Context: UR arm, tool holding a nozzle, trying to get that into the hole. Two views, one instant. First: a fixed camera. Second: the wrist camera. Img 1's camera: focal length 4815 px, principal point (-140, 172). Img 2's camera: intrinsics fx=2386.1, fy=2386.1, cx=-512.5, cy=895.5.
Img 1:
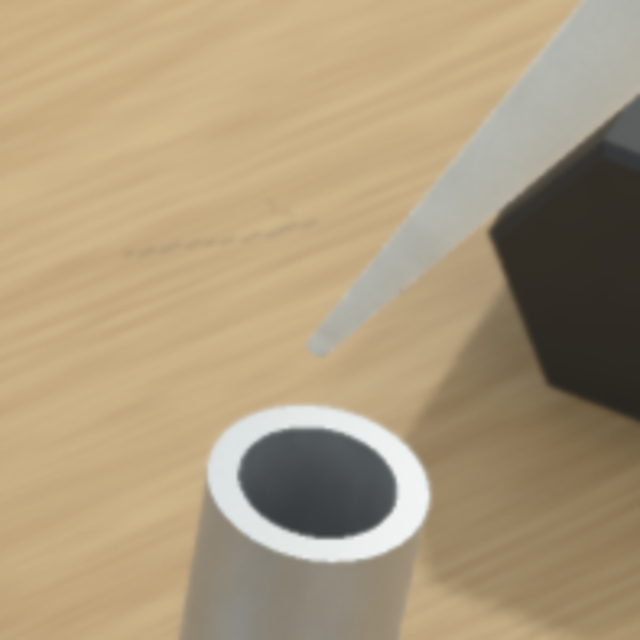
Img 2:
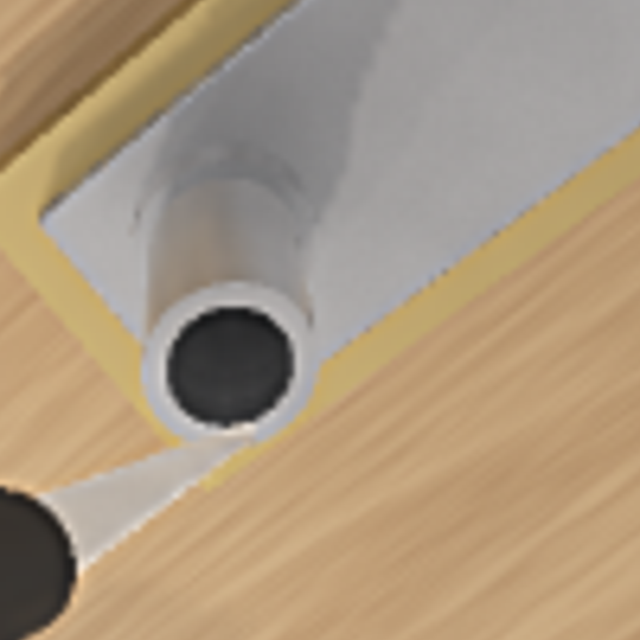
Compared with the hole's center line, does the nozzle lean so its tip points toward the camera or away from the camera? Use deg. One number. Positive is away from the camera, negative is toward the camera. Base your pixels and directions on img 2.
6
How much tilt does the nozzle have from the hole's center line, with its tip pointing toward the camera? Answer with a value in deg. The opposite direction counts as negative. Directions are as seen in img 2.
-6
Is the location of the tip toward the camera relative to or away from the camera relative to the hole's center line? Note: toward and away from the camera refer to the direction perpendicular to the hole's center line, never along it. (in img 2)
away
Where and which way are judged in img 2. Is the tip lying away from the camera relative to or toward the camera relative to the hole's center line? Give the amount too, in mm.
away, 3.4 mm
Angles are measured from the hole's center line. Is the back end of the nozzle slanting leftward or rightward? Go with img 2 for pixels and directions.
It slants leftward.
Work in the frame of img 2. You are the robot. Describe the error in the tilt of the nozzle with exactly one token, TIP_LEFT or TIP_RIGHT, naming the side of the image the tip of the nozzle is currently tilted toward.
TIP_RIGHT
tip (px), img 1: (316, 348)
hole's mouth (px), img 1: (318, 482)
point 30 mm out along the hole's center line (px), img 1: (373, 191)
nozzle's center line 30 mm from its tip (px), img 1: (543, 116)
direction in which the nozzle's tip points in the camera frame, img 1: [-0.49, 0.59, 0.64]
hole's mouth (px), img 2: (229, 367)
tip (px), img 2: (249, 431)
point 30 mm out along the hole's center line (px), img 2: (234, 461)
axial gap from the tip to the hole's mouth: 10.9 mm
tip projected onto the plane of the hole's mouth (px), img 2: (246, 398)
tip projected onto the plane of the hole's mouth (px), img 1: (297, 450)
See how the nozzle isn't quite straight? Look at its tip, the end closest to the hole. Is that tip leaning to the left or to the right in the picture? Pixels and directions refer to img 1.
Left
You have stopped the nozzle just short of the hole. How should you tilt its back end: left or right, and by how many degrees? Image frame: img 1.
Left, 26°
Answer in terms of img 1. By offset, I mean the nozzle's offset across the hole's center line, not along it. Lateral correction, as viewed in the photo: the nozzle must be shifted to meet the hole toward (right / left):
Right
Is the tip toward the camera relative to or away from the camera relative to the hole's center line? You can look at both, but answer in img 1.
away
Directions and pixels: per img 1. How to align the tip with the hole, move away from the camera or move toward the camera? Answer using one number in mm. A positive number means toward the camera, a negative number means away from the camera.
3.1
